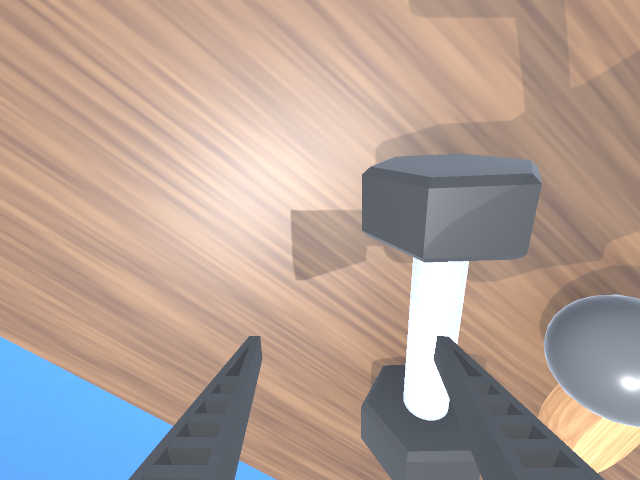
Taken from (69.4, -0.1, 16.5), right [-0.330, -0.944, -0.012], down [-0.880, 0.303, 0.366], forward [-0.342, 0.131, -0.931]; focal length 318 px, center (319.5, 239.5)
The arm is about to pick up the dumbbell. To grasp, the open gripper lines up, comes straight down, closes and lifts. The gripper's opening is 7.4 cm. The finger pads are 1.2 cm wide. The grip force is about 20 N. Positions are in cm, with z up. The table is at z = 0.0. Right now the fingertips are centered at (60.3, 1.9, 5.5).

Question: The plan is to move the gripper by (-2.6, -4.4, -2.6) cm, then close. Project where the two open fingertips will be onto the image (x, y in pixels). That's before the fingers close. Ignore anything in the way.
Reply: (369, 329) and (514, 329)

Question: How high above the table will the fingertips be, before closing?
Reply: 2.9 cm

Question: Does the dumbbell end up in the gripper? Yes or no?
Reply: Yes
